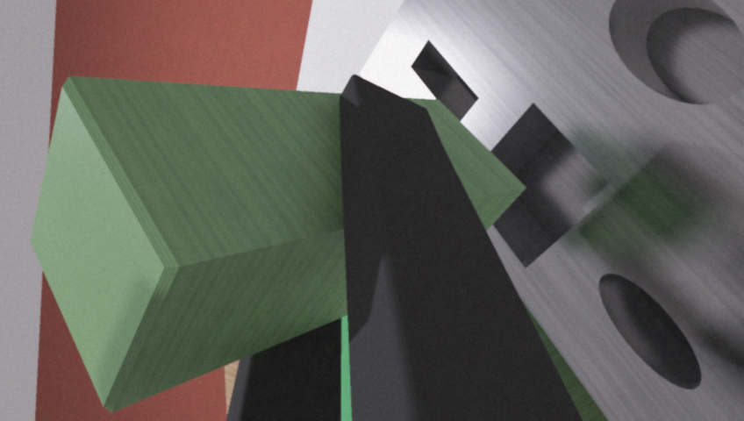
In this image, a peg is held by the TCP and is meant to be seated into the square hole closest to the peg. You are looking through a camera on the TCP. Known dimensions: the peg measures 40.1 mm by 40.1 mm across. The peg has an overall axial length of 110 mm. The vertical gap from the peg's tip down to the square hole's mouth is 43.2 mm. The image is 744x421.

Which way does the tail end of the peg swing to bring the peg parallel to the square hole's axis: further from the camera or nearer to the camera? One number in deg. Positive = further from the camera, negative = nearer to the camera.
7

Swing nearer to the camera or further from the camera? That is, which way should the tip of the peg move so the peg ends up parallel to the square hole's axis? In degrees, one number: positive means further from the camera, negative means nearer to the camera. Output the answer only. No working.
-7
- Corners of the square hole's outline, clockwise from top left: x=533, y=102, x=614, y=190, x=525, y=268, x=461, y=183

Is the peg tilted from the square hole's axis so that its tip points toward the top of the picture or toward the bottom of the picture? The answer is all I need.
Up
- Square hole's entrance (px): x=529, y=186
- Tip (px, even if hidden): x=444, y=187

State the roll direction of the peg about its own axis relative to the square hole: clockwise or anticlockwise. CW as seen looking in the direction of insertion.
Anticlockwise
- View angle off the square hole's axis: 30 deg
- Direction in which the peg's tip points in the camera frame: [0.65, -0.12, 0.75]

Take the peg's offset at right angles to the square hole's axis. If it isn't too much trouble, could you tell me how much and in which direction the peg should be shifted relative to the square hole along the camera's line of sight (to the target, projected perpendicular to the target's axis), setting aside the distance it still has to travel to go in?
5.5 mm toward the camera

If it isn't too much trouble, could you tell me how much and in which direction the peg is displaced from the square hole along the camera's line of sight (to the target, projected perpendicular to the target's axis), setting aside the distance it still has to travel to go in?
5.5 mm away from the camera
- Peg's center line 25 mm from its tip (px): x=398, y=196
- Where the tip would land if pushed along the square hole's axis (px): x=516, y=187
